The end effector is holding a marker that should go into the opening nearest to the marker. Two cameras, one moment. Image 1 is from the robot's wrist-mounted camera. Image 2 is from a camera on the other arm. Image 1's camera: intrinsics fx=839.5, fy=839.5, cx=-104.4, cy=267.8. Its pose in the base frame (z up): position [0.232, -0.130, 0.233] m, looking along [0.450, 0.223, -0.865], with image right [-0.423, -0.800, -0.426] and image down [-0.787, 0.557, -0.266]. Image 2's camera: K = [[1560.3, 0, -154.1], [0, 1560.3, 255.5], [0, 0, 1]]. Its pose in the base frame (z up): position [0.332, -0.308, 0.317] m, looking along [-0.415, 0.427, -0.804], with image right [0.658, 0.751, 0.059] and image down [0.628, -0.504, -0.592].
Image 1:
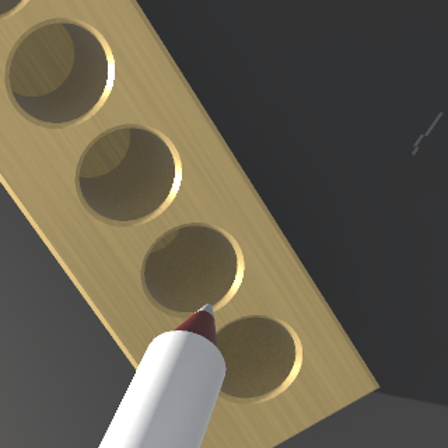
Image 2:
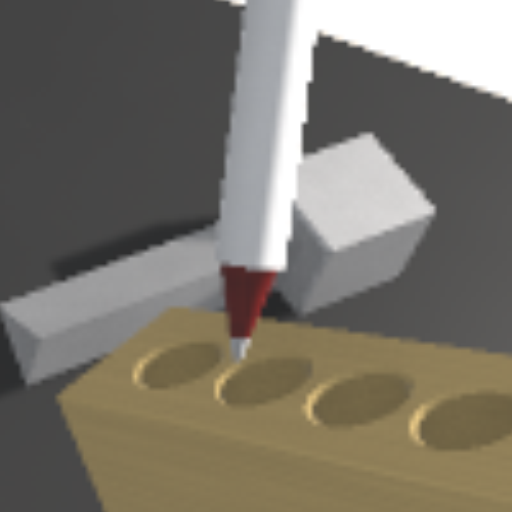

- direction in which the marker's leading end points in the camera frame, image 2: [-0.08, 0.98, 0.17]
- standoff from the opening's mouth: 1.9 mm
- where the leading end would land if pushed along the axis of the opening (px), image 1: x=205, y=302
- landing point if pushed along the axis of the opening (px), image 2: x=239, y=369
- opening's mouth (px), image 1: x=192, y=271
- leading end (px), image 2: x=236, y=361
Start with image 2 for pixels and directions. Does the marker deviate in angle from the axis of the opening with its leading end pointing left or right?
left
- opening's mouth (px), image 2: x=263, y=378
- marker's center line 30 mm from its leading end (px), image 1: x=168, y=402
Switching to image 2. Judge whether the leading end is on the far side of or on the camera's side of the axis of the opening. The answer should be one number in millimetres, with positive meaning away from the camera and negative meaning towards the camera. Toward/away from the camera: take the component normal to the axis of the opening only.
5.9
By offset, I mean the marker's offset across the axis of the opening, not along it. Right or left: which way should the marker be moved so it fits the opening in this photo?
right
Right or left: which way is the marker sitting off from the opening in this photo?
left
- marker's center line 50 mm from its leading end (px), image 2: x=270, y=95
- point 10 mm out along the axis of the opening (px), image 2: x=246, y=332
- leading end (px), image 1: x=209, y=306
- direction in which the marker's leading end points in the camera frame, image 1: [0.48, -0.46, 0.74]
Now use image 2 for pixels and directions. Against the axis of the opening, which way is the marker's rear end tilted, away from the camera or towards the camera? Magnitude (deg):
away, 14°
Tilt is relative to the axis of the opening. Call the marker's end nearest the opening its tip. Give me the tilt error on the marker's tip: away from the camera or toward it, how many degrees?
Toward the camera, 14°
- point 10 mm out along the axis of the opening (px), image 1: x=209, y=290
